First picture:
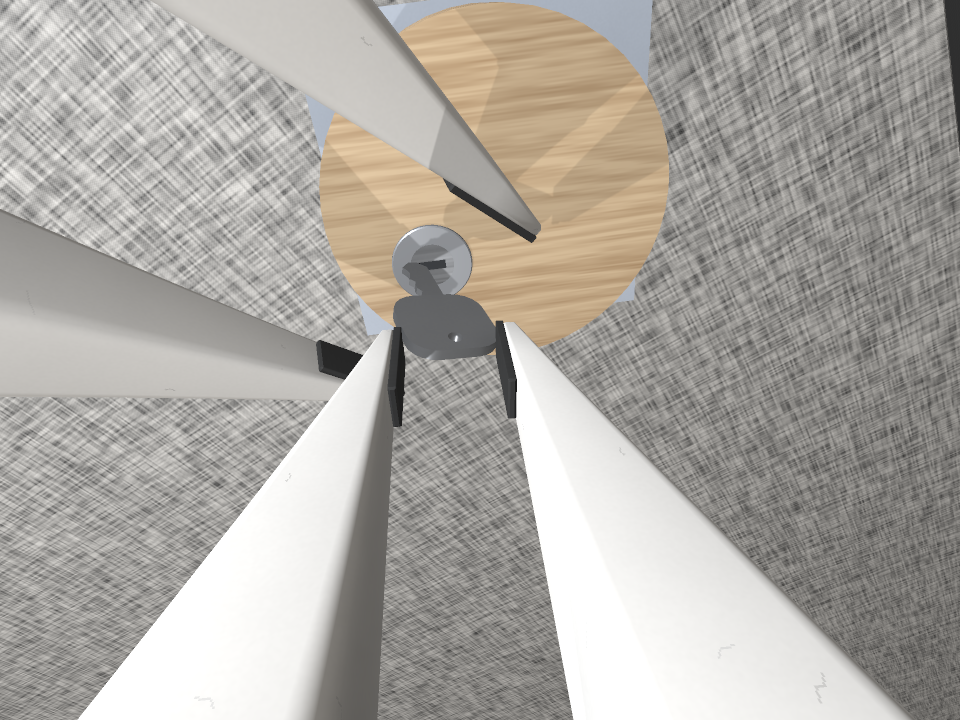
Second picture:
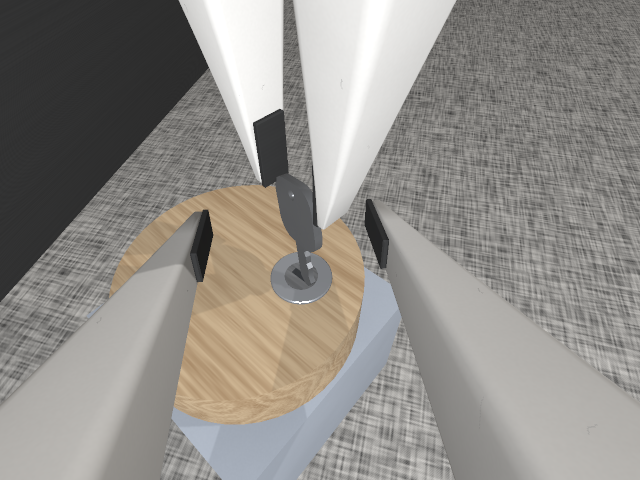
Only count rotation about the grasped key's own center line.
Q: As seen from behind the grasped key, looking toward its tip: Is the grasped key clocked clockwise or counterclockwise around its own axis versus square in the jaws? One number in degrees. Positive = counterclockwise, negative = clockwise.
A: -13

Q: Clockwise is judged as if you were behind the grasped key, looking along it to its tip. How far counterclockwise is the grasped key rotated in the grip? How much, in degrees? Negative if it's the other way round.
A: -13

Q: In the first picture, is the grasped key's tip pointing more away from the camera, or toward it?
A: away

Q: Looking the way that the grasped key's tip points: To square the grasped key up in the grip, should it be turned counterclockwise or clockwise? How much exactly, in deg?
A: counterclockwise, 13°

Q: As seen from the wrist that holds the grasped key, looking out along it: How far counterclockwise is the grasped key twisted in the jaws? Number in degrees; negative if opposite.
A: -13
